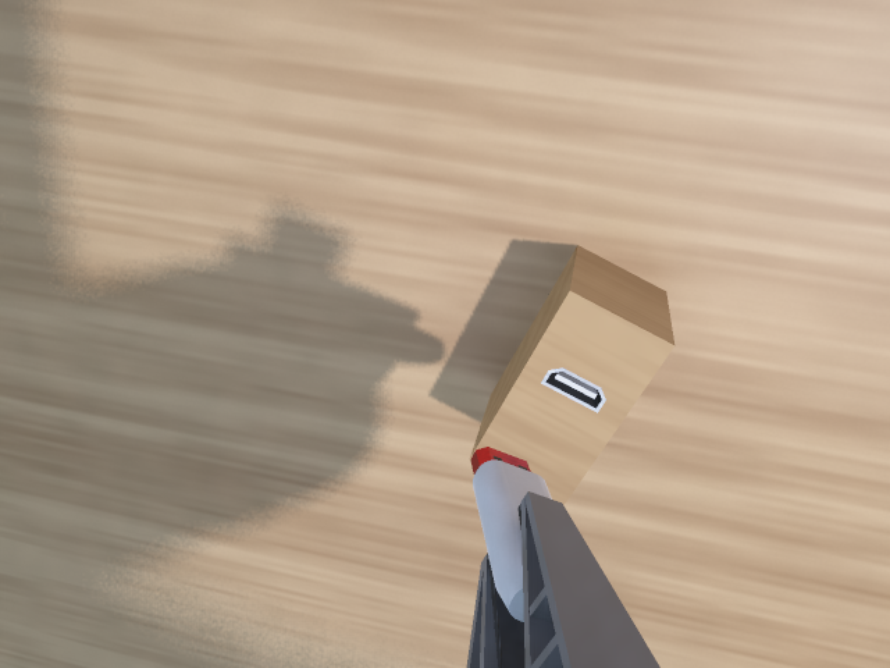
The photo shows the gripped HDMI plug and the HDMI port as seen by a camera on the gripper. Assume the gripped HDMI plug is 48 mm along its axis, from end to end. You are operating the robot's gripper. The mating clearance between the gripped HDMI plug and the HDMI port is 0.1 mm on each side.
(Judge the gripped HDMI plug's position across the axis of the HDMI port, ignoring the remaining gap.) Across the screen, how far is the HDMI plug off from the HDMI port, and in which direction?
13.6 mm to the left
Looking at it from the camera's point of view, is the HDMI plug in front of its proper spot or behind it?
behind
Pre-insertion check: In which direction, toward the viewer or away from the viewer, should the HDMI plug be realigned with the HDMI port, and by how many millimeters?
Toward the viewer, 8.0 mm
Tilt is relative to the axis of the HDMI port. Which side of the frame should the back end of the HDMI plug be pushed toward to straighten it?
Left
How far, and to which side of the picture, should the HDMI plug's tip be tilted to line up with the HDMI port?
17° to the right
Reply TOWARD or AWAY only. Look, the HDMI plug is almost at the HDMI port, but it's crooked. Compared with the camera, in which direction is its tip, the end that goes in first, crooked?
AWAY
